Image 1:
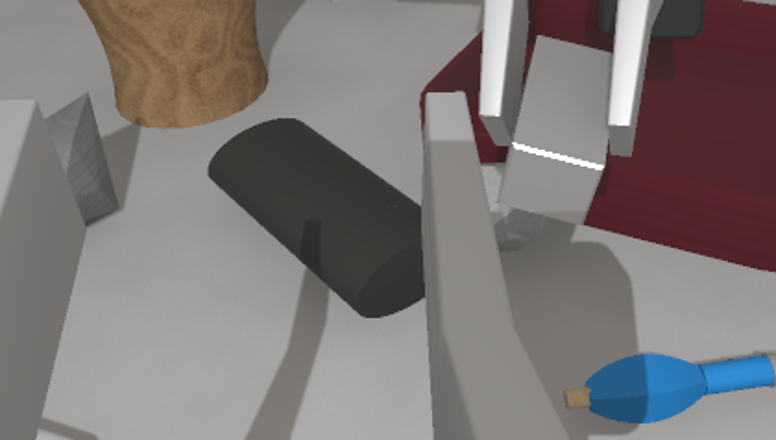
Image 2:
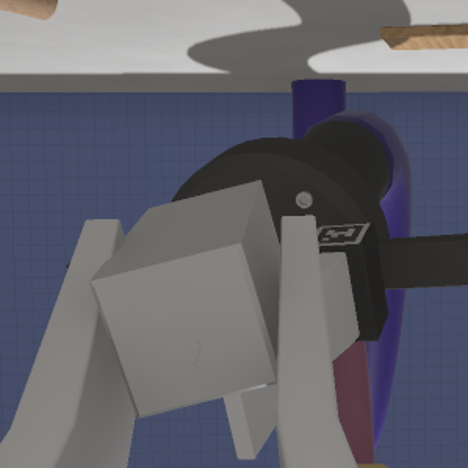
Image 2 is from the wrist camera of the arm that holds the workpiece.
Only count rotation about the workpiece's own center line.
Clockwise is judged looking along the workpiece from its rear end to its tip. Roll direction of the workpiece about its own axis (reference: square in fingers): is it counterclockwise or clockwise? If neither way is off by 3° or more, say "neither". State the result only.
counterclockwise
